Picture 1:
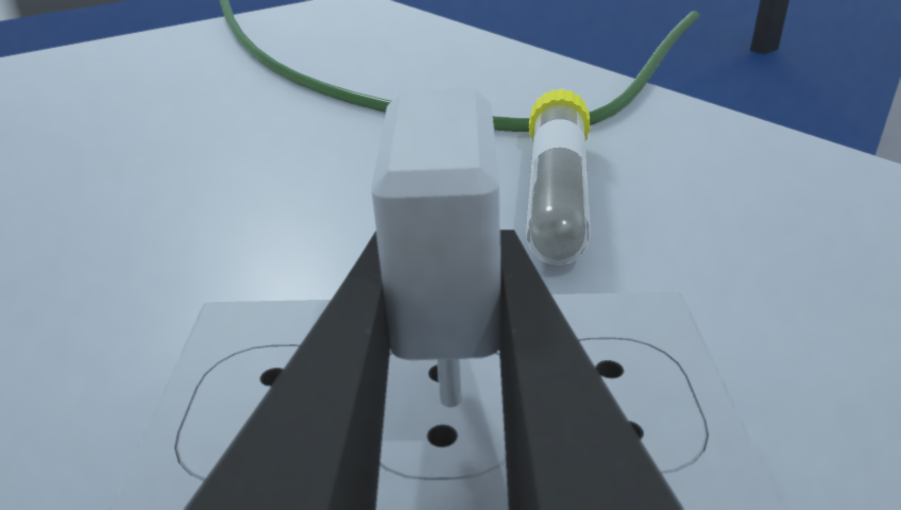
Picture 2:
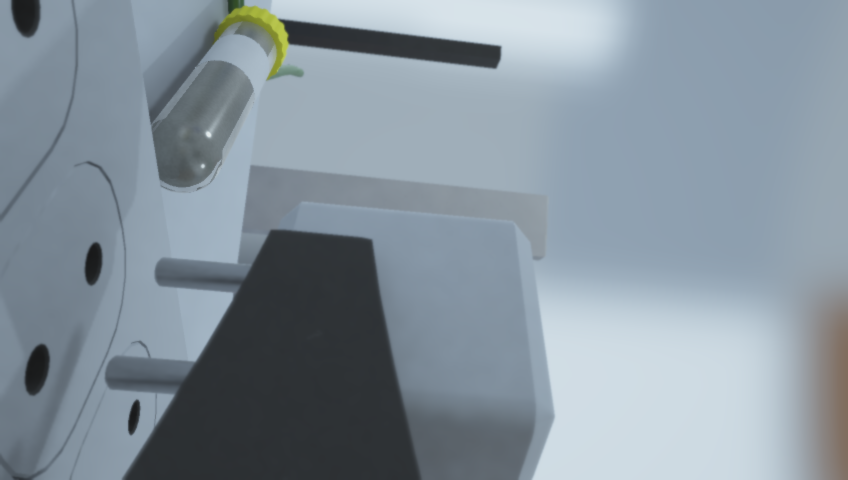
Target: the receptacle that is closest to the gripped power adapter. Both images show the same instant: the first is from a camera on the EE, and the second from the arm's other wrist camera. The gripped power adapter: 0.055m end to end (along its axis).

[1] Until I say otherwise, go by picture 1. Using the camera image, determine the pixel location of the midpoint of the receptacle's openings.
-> (442, 402)
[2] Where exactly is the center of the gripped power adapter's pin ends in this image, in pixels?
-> (451, 368)
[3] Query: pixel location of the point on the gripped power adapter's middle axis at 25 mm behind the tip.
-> (445, 271)
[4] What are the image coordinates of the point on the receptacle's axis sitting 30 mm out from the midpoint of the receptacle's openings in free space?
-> (438, 287)
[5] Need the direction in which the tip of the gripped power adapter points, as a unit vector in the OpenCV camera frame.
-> [0.04, 0.82, 0.56]
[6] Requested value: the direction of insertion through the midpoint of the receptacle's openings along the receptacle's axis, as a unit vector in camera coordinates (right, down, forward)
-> [0.01, 0.84, 0.54]
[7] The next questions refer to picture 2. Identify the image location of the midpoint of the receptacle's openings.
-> (68, 312)
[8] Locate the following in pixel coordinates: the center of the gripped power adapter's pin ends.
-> (136, 317)
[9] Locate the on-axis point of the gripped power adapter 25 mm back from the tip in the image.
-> (318, 333)
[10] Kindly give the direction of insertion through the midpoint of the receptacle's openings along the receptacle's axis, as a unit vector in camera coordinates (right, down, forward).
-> [-0.99, -0.09, -0.09]
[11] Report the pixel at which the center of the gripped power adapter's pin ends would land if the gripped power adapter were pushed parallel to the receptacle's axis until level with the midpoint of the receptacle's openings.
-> (76, 313)
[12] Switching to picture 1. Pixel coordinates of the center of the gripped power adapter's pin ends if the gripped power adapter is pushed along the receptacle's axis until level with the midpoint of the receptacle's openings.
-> (452, 396)
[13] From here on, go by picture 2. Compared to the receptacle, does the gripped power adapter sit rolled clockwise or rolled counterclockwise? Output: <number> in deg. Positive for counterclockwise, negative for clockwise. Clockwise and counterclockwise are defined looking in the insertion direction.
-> -1
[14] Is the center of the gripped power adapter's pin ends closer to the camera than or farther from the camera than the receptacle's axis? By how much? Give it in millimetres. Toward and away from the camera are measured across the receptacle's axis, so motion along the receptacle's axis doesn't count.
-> 2.8 mm farther
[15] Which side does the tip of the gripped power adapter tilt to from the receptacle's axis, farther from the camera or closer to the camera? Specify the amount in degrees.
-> 2 deg farther
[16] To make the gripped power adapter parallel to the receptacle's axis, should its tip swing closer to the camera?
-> yes
